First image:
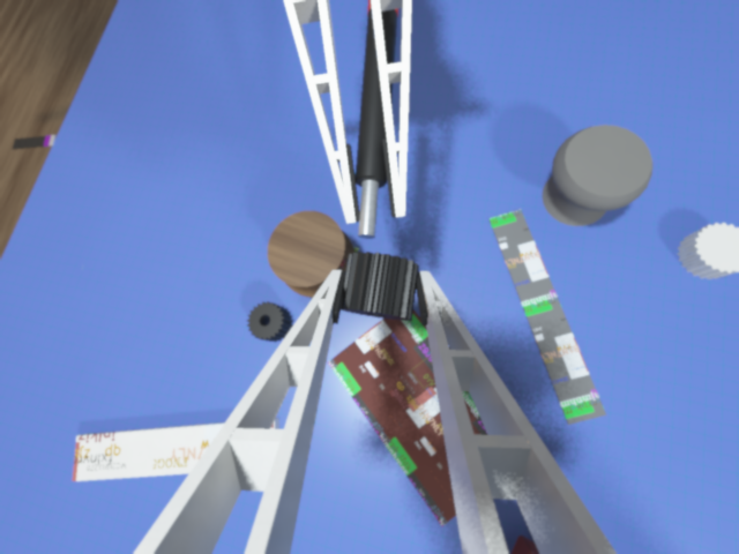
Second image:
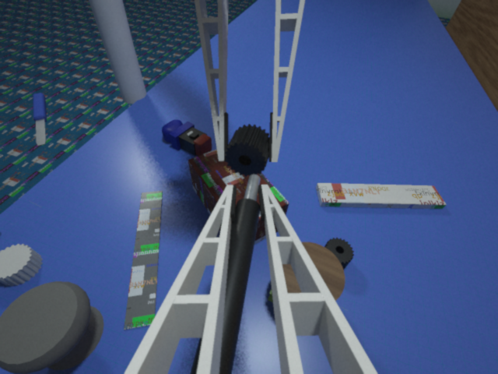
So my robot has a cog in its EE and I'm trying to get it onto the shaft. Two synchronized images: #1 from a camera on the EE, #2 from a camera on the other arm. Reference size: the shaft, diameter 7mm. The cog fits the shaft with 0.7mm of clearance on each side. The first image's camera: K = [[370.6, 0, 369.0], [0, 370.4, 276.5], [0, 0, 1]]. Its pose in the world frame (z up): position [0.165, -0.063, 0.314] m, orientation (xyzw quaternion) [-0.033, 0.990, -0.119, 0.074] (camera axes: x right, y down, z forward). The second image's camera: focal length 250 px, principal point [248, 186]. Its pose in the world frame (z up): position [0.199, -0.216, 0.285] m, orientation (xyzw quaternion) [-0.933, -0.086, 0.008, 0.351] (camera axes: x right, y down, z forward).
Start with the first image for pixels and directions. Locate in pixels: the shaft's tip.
[366, 236]
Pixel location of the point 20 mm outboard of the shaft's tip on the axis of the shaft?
[363, 285]
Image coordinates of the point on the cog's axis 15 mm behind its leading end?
[377, 299]
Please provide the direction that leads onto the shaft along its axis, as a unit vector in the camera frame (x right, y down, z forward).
[0.07, -0.99, 0.14]
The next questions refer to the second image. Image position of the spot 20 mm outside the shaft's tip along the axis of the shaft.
[259, 159]
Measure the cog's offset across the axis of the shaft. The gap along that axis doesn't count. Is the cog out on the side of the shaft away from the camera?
No
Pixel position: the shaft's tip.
[254, 178]
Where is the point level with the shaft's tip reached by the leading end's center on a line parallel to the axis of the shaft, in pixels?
[241, 171]
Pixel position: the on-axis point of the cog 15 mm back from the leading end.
[250, 146]
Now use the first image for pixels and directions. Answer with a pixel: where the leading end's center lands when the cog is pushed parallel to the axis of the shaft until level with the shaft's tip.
[385, 234]
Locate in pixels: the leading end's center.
[383, 261]
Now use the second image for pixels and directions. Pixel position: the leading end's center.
[244, 160]
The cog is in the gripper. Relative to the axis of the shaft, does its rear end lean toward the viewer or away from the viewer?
toward
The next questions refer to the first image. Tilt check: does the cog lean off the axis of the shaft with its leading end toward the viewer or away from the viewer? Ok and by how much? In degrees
2 degrees away
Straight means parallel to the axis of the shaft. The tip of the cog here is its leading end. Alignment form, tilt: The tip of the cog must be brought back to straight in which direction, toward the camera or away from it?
The tip must be brought back 2° toward the camera.
